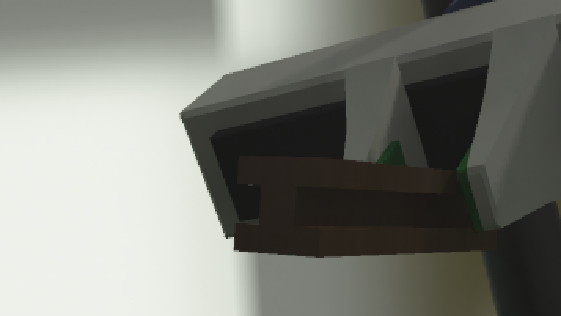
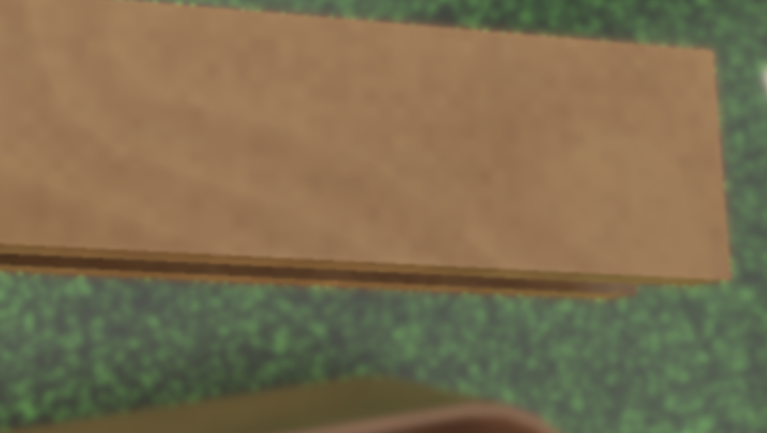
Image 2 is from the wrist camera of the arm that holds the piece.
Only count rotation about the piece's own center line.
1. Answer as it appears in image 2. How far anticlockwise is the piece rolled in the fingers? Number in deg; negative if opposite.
13

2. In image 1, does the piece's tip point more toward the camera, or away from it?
Toward

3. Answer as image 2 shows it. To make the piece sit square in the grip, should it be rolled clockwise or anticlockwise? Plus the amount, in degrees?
13° clockwise
